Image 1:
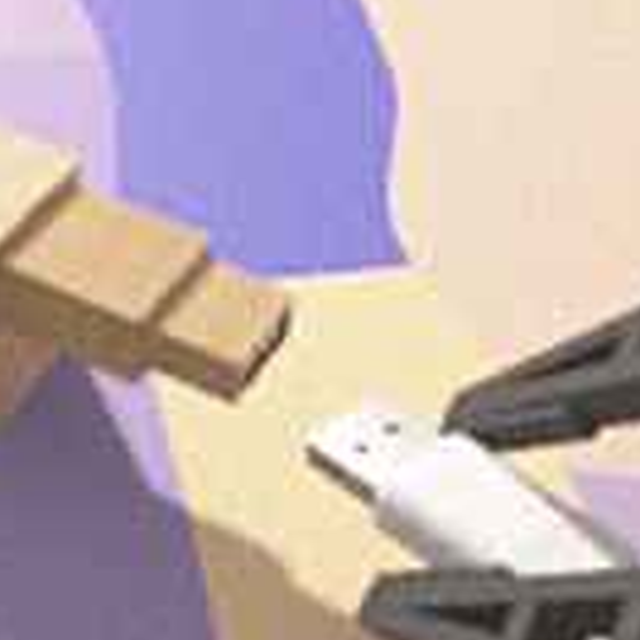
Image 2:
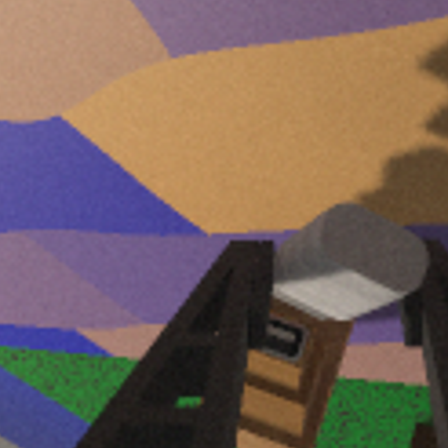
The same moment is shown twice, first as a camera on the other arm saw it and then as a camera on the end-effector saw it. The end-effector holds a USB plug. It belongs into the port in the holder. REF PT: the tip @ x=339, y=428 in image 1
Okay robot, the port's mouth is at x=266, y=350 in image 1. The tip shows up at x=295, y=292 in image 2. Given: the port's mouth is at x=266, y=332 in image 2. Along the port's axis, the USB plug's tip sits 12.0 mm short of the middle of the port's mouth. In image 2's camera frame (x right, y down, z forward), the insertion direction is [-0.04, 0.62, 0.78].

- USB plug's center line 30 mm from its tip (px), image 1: x=548, y=568
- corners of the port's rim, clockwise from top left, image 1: x=290, y=306, x=286, y=335, x=240, y=394, x=244, y=365
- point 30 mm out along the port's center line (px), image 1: x=501, y=449
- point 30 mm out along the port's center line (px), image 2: x=266, y=260
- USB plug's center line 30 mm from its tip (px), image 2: x=359, y=256
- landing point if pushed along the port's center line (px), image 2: x=294, y=319
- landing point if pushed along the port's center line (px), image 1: x=249, y=389

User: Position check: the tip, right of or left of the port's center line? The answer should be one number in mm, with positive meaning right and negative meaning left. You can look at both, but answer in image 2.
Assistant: 4.8

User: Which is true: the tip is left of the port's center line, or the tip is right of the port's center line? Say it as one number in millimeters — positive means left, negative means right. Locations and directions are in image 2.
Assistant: -4.8

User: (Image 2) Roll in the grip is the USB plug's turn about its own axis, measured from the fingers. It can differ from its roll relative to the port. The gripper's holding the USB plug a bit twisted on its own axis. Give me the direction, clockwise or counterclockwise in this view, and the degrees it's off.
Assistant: Clockwise, 23°

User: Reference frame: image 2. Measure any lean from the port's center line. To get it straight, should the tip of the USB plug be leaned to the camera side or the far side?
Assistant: Lean it 12° to the camera side.

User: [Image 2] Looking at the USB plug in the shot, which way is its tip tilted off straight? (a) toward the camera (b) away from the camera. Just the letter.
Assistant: b

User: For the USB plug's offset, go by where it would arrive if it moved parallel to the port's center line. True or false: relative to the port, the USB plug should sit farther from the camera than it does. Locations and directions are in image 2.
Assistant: False

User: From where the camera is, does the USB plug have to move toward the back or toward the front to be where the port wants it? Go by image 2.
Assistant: front

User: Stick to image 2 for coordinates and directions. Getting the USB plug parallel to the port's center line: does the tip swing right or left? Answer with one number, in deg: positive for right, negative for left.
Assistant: 16

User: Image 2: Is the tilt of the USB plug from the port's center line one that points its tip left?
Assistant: yes

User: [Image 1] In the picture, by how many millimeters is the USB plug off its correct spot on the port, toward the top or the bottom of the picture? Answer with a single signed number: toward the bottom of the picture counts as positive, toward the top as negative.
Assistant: +5.4 mm

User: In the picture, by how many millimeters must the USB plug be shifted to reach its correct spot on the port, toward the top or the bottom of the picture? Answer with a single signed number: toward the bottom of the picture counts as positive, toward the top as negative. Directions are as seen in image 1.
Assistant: -5.4 mm
